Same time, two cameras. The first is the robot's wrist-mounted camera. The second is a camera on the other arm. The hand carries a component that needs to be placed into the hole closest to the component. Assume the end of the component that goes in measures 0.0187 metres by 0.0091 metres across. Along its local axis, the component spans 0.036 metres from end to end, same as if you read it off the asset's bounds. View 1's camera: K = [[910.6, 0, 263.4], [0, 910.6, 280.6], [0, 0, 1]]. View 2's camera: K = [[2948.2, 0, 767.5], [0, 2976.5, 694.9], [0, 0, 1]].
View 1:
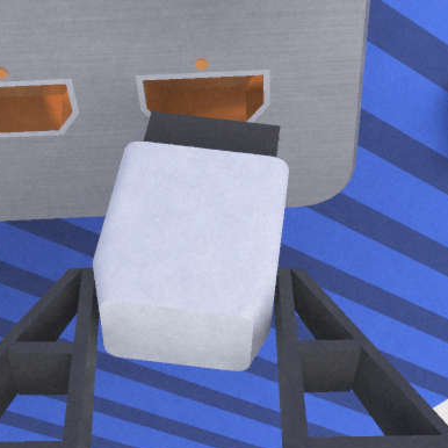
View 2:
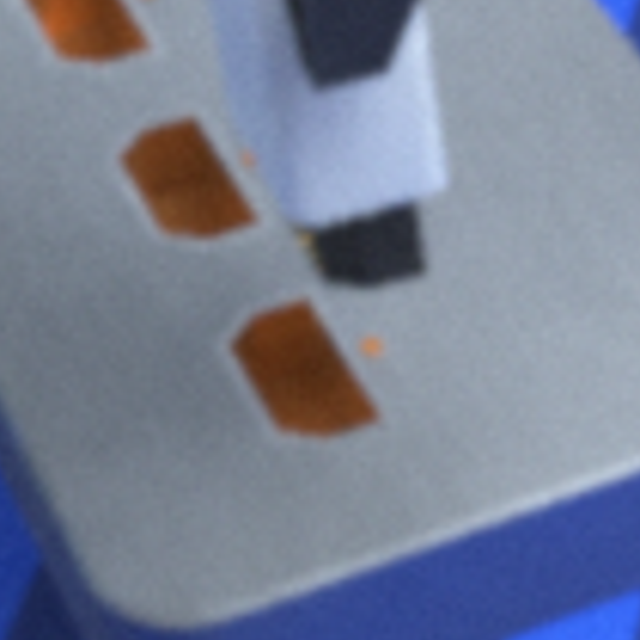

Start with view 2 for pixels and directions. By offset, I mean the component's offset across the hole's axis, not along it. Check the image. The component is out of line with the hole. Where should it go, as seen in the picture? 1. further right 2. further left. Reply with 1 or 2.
2
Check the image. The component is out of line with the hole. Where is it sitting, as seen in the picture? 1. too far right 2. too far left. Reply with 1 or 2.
1
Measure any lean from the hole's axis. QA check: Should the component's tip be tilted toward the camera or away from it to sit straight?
The tip should be tilted 8° away from the camera.
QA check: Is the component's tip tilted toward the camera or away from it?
The tip is tilted 8° toward the camera.
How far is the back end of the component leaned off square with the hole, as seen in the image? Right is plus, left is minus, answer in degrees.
-2°
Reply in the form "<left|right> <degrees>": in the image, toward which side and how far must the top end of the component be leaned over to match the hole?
right 2
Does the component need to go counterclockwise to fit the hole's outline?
Yes
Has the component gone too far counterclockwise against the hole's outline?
No
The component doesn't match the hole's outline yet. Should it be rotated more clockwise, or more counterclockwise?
It should be rotated more counterclockwise.
